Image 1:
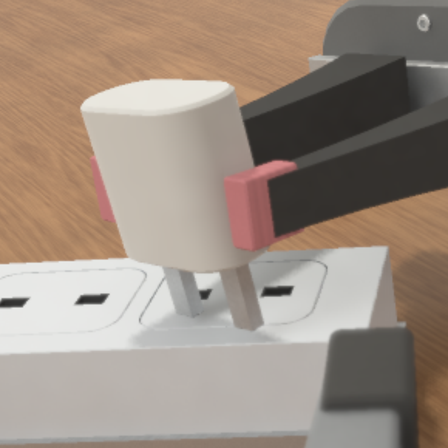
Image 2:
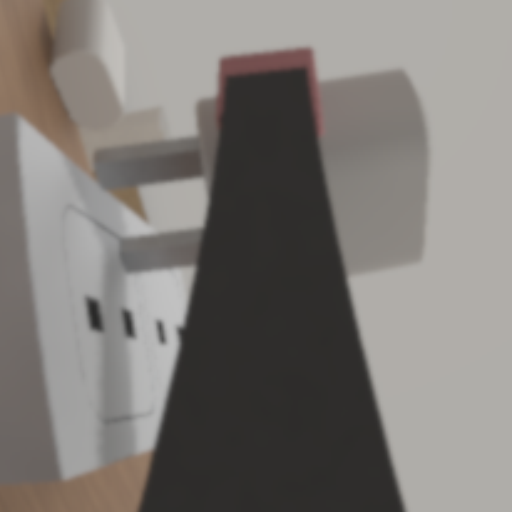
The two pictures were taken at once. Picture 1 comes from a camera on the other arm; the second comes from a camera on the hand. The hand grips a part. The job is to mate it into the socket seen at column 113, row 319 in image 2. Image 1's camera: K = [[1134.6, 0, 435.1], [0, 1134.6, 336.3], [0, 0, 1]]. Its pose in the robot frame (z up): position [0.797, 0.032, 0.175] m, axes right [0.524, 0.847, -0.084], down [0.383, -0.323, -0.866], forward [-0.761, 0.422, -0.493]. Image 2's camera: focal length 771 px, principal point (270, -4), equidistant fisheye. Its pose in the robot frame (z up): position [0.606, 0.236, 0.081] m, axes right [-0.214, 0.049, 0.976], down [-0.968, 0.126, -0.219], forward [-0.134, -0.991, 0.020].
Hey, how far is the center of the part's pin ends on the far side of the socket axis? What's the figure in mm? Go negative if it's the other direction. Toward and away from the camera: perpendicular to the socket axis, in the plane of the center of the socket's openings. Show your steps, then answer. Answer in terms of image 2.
Image 2: tip at (109, 215), socket at (113, 319)
Image 1: tip at (219, 320), socket at (235, 293)
Let g be the gap along the axis, d the offset away from image 2's camera, and s the offset downward in image 2
s ≈ -18.8 mm
In image 2 it looks 2.8 mm out along the axis: 0.96 g + 0.26 d + 0.02 s = 2.8
In image 1 it looks -5.1 mm across the axis (right is positive): -0.99 d + 0.12 s = -5.1
Solving: g = 2.5 mm, d = 2.9 mm
Answer: +2.9
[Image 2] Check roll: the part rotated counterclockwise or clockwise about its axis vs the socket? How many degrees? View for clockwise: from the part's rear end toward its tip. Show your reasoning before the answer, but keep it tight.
Across its tip, its midline runs from (92, 156) to (125, 267)
Matched to the socket, that would run from (93, 197) to (123, 230)
So it's rolled about 34° clockwise
Answer: 34° clockwise
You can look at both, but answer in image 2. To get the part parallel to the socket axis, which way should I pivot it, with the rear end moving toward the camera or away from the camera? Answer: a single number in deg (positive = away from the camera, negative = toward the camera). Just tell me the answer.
-5
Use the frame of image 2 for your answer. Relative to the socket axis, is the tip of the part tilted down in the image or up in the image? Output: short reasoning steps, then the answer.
Tip at (109, 215)
50 mm back along its center line: (378, 175)
If it were straight, that would be at (377, 157)
The difference has a component of 16.3 px down in the image
At about 5.44 px/mm, that's 16.3 / 5.44 = 3.0 mm
Its rear end leans asin(3.0 / 50) = 3° that way, so its tip points up in the image
Answer: Up
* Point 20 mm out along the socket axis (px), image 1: (222, 222)
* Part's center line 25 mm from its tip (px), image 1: (192, 225)
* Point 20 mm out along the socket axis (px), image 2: (222, 300)
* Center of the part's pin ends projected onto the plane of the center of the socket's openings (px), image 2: (97, 217)
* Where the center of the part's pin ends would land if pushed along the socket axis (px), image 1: (221, 328)
